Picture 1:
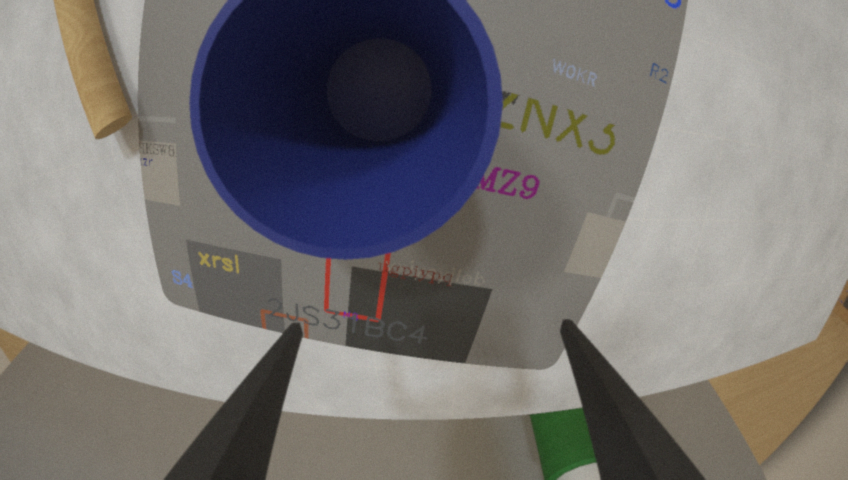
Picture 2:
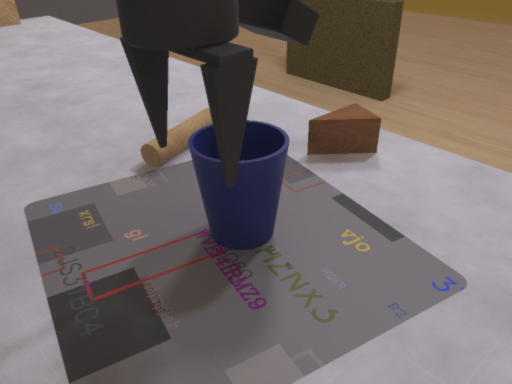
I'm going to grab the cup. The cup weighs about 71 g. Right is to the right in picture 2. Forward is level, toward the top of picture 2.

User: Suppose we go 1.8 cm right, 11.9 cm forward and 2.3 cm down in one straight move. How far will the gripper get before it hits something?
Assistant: About 4.8 cm
